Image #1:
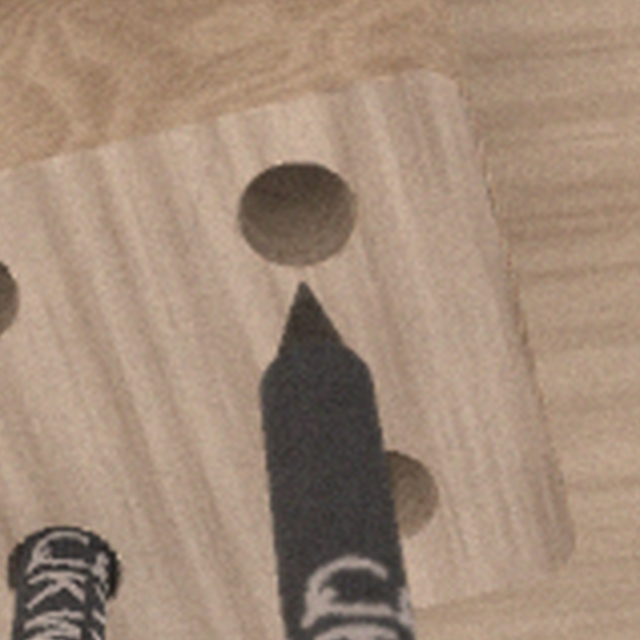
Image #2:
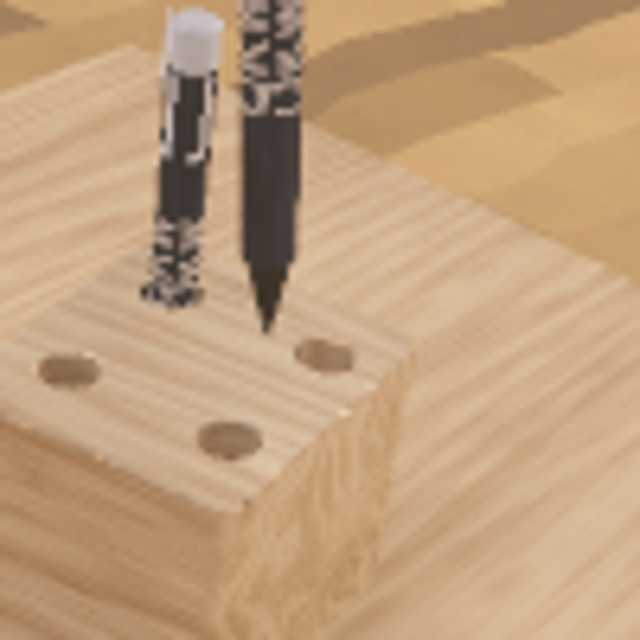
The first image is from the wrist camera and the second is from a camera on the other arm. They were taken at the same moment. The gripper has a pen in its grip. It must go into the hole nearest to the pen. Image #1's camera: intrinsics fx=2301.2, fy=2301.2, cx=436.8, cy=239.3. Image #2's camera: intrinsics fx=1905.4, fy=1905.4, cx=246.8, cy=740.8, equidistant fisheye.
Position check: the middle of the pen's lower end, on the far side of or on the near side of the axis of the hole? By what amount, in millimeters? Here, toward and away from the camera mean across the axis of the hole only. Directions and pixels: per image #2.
3.4 mm to the near side
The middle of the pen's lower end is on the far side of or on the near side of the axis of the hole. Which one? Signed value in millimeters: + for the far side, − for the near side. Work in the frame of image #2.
-3.4
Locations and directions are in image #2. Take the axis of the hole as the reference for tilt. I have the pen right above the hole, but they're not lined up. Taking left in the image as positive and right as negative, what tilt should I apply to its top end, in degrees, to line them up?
-5.1°
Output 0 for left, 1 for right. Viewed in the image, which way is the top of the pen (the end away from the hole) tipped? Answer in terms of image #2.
0
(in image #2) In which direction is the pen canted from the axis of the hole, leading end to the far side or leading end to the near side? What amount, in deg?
1.3° to the near side
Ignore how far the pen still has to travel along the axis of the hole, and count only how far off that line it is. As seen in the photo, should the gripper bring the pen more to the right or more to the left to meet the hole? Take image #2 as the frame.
It should bring it more to the left.
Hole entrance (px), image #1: (297, 216)
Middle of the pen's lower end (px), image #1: (302, 286)
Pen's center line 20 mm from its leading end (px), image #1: (323, 442)
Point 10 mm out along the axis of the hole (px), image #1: (300, 271)
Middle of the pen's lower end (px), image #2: (267, 335)
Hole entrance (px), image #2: (228, 438)
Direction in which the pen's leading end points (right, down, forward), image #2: [-0.01, 0.73, 0.69]
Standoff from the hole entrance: 22.1 mm
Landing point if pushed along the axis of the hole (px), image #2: (252, 454)
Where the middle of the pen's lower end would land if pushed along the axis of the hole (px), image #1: (295, 163)
